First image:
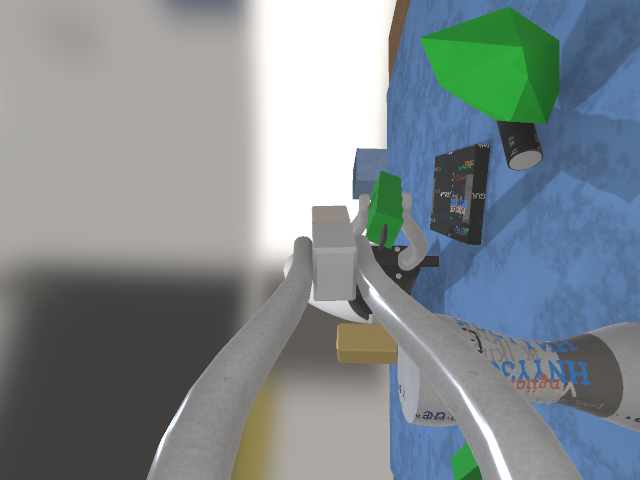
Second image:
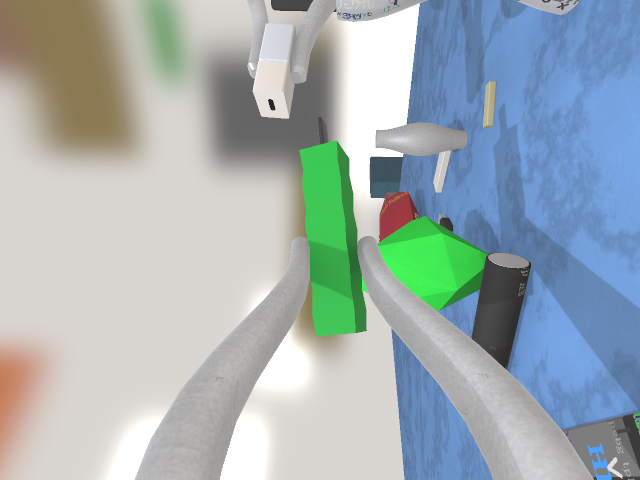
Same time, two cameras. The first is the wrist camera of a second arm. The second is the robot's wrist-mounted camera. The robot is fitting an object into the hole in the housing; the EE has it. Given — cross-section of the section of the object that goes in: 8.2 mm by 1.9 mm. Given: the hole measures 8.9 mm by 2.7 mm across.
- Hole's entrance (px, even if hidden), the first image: (329, 228)
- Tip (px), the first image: (382, 244)
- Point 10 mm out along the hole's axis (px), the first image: (328, 219)
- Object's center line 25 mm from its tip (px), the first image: (384, 222)
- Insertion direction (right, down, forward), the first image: [0.02, 0.45, -0.89]
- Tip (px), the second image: (322, 121)
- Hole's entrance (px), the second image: (271, 105)
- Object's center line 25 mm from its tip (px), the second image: (327, 176)
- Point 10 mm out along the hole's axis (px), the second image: (268, 122)
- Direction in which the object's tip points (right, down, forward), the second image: [-0.08, -0.97, 0.22]
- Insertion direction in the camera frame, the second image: [0.12, -0.96, 0.25]
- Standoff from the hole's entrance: 18.6 mm
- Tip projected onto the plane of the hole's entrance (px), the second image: (327, 84)
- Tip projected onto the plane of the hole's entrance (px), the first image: (390, 262)
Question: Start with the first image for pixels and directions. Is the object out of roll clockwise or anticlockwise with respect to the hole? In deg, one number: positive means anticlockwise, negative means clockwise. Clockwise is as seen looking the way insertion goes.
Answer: 17.5
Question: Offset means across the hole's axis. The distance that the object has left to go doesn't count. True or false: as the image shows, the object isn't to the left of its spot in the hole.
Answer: True
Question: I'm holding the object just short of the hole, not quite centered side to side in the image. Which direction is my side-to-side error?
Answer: Rightward.
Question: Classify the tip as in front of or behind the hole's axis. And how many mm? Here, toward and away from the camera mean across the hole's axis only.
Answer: Behind, 24.6 mm
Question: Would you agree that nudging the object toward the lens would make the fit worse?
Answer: No
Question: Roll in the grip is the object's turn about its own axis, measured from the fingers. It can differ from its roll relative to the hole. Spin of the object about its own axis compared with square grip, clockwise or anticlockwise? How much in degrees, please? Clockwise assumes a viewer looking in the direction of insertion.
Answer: Anticlockwise, 20.8°
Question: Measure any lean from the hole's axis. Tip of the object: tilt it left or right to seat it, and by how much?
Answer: Right by 12.0°
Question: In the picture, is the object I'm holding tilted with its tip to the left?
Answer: Yes
